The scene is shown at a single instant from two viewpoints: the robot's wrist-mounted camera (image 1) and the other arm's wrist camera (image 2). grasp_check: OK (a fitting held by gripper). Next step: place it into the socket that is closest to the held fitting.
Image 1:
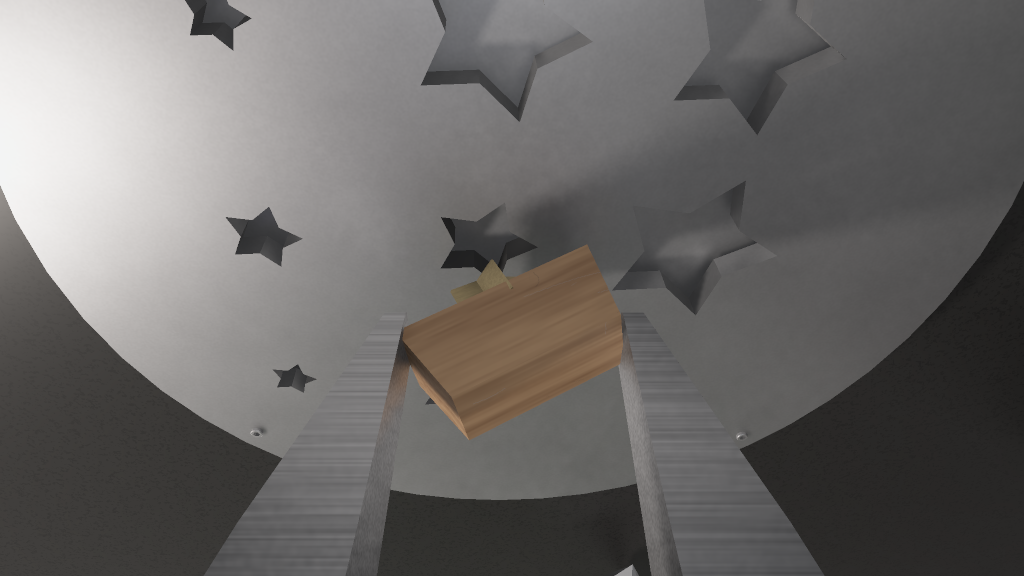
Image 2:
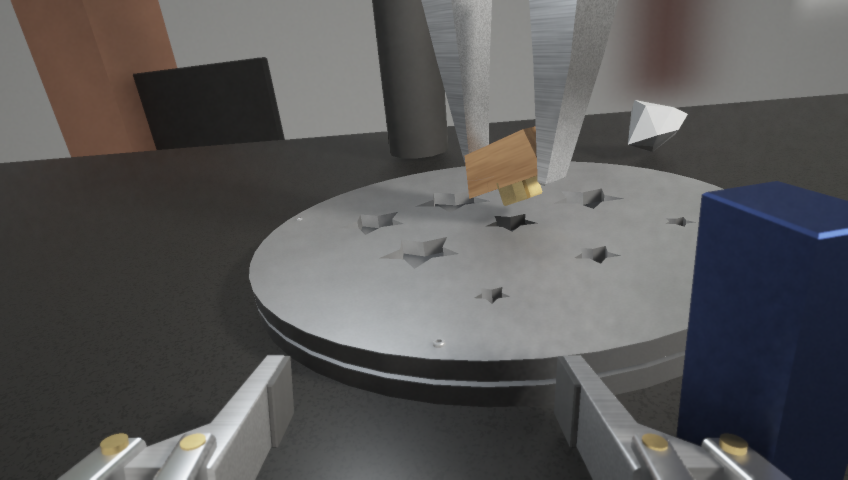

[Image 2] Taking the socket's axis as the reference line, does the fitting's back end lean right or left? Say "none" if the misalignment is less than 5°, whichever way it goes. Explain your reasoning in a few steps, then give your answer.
Tip at [521, 200]
30 mm back along its center line: [503, 145]
If it were straight, that would be at [519, 143]
The difference has a component of 15.9 px left
At about 1.99 px/mm, that's 15.9 / 1.99 = 8.0 mm
Its back end leans asin(8.0 / 30) = 15° that way, so its tip points right
=> left

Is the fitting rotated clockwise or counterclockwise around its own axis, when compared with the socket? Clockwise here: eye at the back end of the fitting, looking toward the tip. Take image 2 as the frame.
counterclockwise

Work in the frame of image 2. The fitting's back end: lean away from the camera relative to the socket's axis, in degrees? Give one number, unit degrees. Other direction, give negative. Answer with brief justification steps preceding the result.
If it were straight, the fitting would be seen about 72° from end-on
It's seen about 88° from end-on
Its back end leans 88 - 72 = 16° away from the camera, so its tip points toward the camera
=> +16

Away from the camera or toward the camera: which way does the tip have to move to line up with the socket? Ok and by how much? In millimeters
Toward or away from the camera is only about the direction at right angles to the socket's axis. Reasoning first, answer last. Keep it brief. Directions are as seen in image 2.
Image 2: tip at [521, 200], socket at [510, 221]
Image 1: tip at [487, 293], socket at [484, 245]
Let g be the gap along the axis, d the offset away from image 2's camera, and s the offset to the right in image 2
s ≈ 6.0 mm
In image 2 it looks 11.1 mm out along the axis: 0.94 g + 0.34 d = 11.1
In image 1 it looks 0.4 mm across the axis (right is positive): 0.74 d - 0.68 s = 0.4
Solving: g = 9.6 mm, d = 6.1 mm
=> toward, 6.1 mm
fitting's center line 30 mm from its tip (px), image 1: [538, 370]
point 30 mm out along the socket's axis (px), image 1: [486, 324]
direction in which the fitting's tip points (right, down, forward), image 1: [-0.42, -0.58, 0.70]
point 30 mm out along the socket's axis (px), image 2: [508, 165]
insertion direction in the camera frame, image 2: [0.11, 0.92, 0.36]
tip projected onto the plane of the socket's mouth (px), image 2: [522, 217]
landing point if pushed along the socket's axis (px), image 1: [486, 270]

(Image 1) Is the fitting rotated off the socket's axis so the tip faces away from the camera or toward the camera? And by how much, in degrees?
away, 1°

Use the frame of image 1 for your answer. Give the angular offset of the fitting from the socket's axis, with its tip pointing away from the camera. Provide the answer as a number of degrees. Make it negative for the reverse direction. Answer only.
+1
